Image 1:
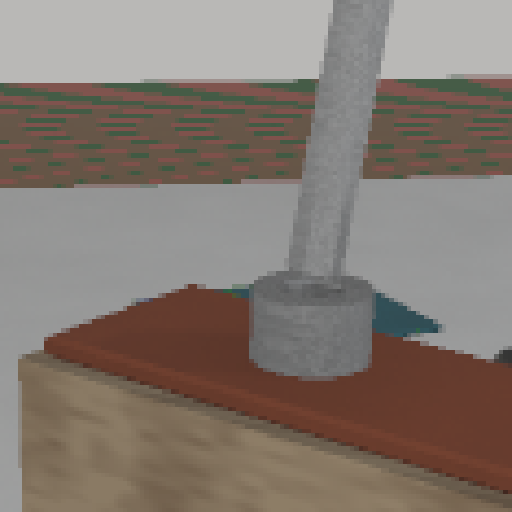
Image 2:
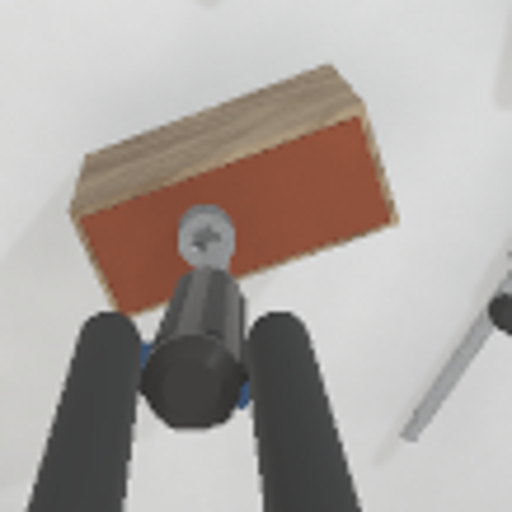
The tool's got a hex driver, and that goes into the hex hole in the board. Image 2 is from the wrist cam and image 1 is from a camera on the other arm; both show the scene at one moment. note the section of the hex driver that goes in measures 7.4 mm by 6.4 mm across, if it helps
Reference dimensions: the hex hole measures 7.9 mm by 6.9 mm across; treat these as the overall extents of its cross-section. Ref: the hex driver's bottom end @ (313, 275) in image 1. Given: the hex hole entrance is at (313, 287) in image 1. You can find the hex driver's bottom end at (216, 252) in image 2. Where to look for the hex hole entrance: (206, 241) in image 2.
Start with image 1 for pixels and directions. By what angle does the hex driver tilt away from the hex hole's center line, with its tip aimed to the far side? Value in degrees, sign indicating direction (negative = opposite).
-10

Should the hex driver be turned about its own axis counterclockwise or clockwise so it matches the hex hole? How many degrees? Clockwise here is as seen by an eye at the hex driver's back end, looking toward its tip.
Unclear from this view: probably between 2° clockwise and 35° counterclockwise. I'd look again from closer, or from another side.

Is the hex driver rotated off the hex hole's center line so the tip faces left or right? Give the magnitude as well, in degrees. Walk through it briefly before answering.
Tip at (313, 275)
30 mm back along its center line: (355, 41)
If it were straight, that would be at (324, 41)
The difference has a component of 31.7 px right
At about 8.01 px/mm, that's 31.7 / 8.01 = 4.0 mm
Its back end leans asin(4.0 / 30) = 8° that way, so its tip points left
=> left, 8°

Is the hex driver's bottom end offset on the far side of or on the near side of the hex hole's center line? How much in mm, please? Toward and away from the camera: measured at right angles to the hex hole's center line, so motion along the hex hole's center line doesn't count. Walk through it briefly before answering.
Image 1: tip at (313, 275), hex hole at (313, 287)
Image 2: tip at (216, 252), hex hole at (206, 241)
Let g be the gap along the axis, d the offset away from image 1's camera, and s the offset to the right in image 1
s ≈ -0.1 mm
In image 1 it looks 1.6 mm out along the axis: 0.96 g + 0.3 d = 1.6
In image 2 it looks 2.5 mm across the axis (right is positive): -0.75 d + 0.66 s = 2.5
Solving: g = 2.7 mm, d = -3.4 mm
=> near side, 3.4 mm
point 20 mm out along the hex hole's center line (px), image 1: (320, 138)
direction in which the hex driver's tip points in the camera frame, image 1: [-0.17, 0.96, 0.24]
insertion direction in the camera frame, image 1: [-0.02, 0.91, 0.41]
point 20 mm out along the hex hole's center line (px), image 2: (209, 265)
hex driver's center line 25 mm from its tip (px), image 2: (214, 263)
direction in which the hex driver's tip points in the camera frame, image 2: [0.04, -0.23, 0.97]
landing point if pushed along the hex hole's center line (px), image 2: (216, 248)
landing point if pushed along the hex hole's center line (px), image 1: (312, 295)
